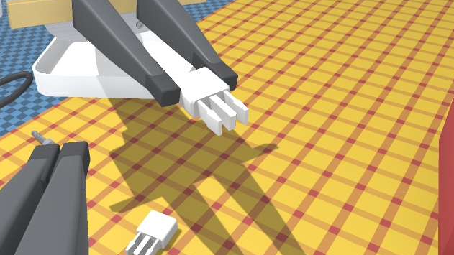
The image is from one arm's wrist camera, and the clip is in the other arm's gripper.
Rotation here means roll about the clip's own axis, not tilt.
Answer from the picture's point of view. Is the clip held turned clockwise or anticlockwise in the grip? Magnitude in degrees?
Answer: Anticlockwise, 7 degrees
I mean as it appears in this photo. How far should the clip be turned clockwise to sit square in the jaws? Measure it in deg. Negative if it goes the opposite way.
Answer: 7
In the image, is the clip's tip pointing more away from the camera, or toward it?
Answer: Toward
